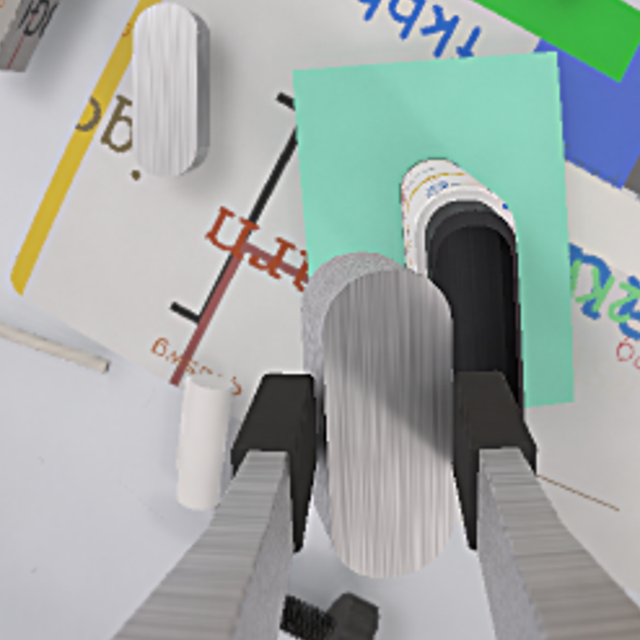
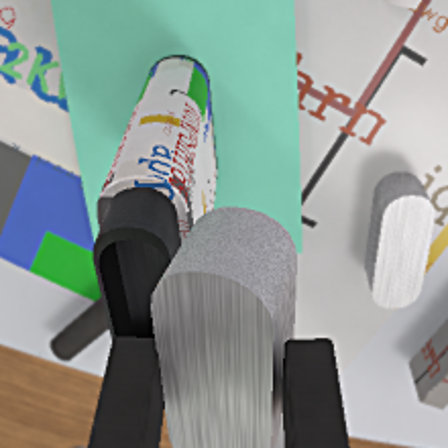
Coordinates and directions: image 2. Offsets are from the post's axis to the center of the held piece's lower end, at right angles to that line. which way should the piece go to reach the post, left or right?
left
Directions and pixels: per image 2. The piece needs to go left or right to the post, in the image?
Left
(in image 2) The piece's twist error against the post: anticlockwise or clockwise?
The twist error is clockwise.
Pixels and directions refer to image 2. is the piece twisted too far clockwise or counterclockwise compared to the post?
clockwise
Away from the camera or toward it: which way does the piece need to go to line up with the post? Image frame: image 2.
away
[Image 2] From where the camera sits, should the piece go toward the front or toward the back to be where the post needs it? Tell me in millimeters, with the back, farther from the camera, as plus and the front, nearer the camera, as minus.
+12 mm
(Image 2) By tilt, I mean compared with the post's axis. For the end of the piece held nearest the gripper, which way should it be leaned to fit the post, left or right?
right
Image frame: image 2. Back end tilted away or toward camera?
away
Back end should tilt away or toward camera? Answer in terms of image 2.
toward
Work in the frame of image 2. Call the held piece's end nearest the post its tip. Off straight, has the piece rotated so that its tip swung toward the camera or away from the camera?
Toward the camera
